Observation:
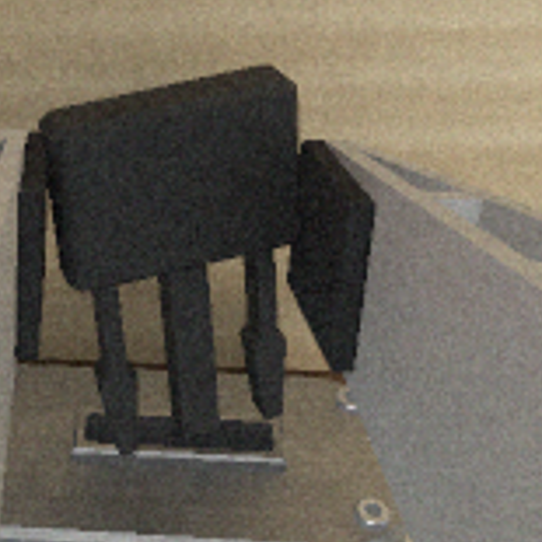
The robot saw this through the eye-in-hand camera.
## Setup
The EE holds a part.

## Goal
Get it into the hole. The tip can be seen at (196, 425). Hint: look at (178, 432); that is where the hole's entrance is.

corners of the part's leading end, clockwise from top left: (109, 434), (268, 395), (283, 416), (120, 456)
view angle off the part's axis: 52.5°
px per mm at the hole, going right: 8.2
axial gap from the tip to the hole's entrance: 2.9 mm
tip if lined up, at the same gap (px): (179, 415)
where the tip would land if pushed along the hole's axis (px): (194, 441)
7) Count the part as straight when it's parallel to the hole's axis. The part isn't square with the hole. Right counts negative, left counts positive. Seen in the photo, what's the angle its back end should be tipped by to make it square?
-7.8°
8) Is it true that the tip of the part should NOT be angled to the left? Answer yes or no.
no
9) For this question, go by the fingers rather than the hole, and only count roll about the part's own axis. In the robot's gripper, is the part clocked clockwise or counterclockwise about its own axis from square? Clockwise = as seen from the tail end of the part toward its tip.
counterclockwise
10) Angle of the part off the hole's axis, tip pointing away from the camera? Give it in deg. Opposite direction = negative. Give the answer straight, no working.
-7.9
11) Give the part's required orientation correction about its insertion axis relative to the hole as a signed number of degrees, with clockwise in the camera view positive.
18.3°
